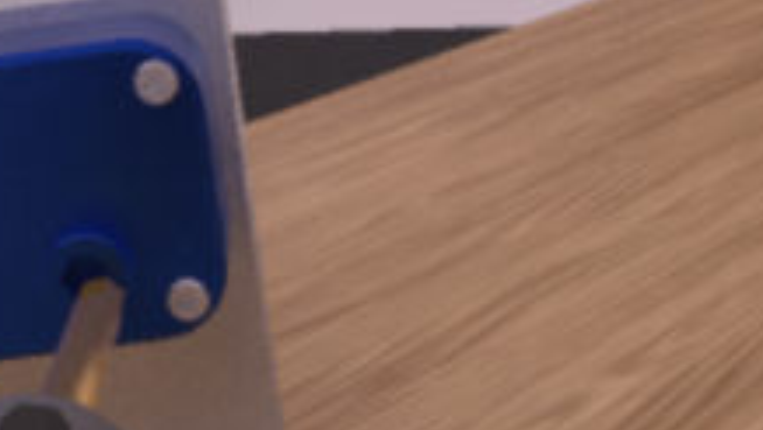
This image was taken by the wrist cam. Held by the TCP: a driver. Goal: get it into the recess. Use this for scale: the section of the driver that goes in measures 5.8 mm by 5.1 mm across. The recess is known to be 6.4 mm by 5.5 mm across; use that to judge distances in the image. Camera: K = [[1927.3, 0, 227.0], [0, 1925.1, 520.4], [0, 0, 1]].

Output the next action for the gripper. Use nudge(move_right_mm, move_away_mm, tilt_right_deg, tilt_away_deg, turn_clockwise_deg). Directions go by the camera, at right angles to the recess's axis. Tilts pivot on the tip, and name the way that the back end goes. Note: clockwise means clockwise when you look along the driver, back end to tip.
nudge(-2.7, -1.6, 0, 3, 8)
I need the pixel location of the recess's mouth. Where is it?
(85, 277)
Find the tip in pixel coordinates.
(101, 299)
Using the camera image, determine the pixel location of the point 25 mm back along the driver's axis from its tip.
(86, 348)
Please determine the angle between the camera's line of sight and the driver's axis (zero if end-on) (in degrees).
13.2
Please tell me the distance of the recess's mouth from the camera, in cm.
23.9 cm
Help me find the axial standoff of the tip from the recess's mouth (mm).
1
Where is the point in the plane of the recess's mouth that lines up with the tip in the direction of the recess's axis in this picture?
(102, 296)
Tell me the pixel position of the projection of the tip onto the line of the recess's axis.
(84, 280)
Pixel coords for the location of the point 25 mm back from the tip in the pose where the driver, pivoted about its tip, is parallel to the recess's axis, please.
(84, 359)
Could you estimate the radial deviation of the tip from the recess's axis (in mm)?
3
